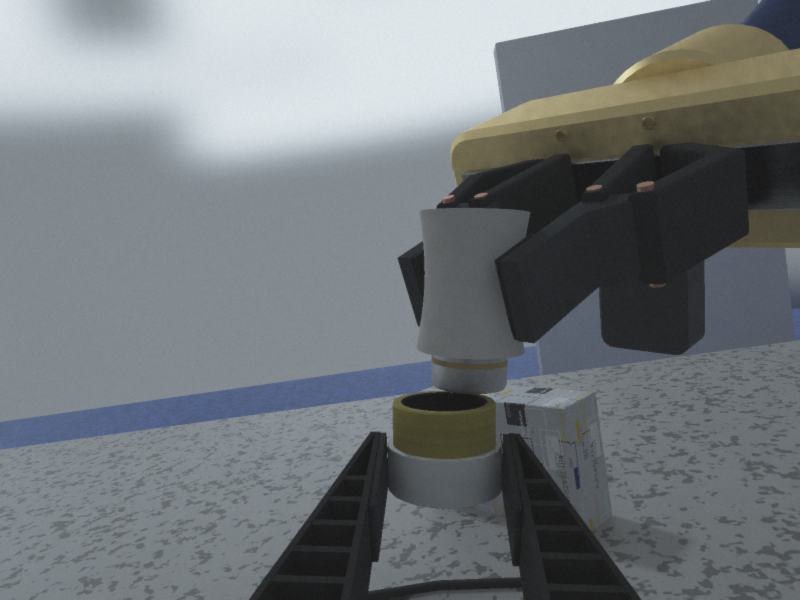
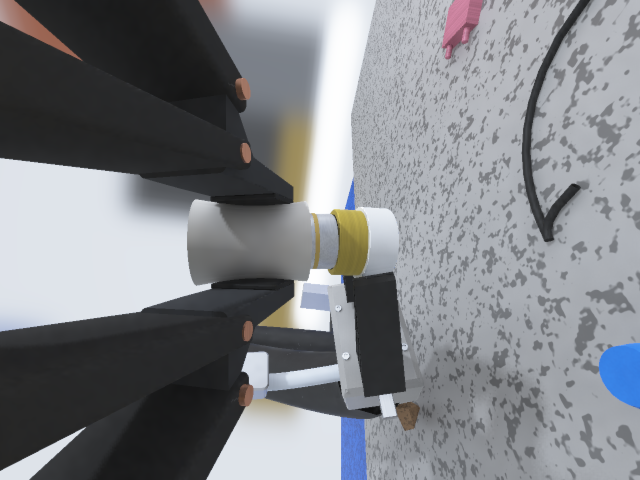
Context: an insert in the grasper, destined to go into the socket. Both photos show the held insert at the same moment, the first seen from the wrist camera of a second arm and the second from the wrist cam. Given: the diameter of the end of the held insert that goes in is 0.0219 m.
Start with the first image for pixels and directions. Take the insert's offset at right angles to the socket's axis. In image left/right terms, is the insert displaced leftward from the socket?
No

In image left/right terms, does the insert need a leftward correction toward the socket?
Yes

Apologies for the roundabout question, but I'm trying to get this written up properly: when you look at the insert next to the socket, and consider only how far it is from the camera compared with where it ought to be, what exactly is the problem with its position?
It's too far from the camera

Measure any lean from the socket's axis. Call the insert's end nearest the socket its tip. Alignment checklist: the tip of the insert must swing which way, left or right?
right

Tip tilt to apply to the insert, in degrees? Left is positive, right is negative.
-2°

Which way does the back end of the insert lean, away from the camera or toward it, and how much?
Toward the camera, 2 degrees.
